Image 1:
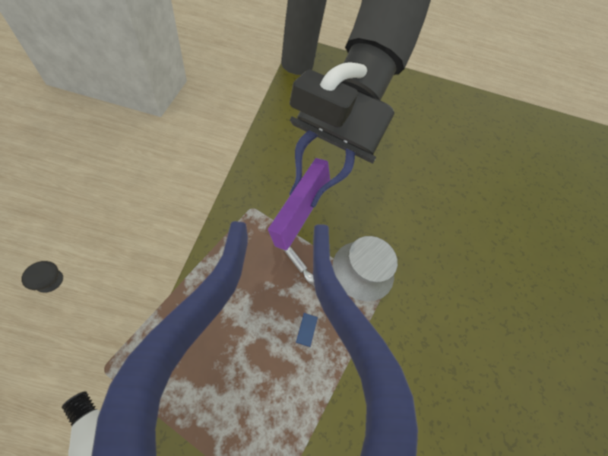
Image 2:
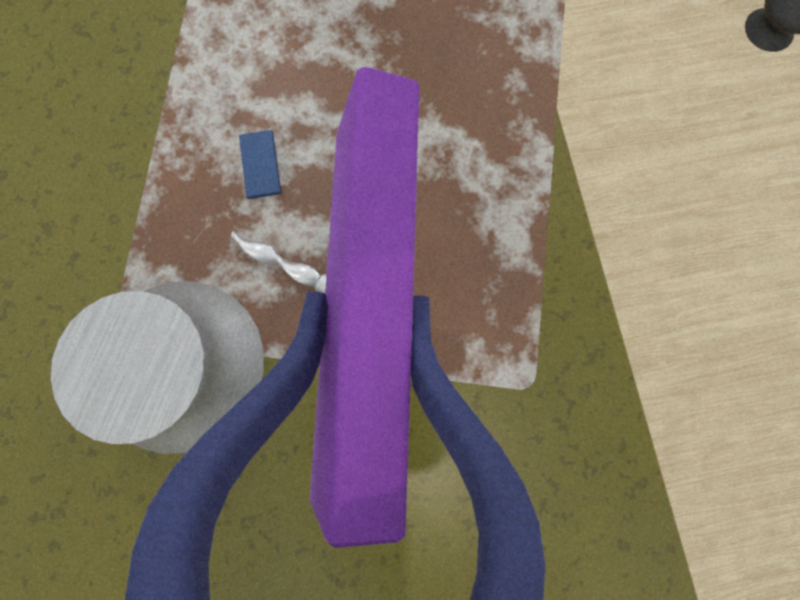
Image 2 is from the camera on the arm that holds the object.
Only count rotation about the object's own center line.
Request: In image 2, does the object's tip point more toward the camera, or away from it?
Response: away
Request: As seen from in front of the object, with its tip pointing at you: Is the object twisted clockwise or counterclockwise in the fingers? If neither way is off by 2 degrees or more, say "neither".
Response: counterclockwise
